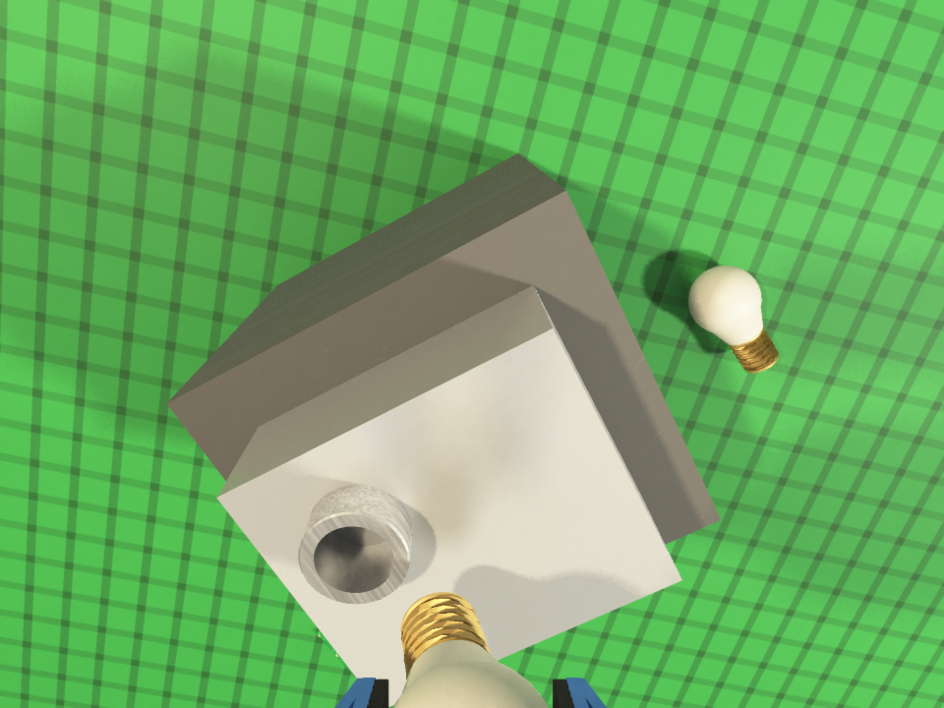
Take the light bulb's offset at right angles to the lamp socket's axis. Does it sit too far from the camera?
Yes.

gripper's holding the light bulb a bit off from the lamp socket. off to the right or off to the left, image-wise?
to the right

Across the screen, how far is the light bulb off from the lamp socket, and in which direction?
20 mm to the right

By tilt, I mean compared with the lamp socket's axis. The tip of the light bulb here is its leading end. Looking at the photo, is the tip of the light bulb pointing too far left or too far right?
It's pointing too far left.

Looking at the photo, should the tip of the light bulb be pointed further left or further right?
It should be pointed further right.

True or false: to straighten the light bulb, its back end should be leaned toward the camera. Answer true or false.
false

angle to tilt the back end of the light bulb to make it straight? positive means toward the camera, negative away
-8°
